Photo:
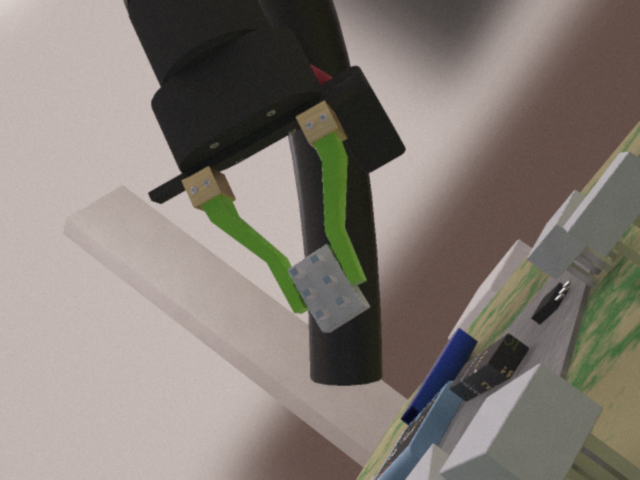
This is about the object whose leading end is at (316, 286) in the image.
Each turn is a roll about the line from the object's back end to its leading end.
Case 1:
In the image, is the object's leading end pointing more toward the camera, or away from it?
Toward
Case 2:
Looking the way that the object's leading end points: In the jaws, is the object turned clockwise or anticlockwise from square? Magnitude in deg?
Clockwise, 5 degrees
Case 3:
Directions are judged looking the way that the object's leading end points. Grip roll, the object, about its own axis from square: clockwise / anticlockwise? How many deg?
Clockwise, 5 degrees
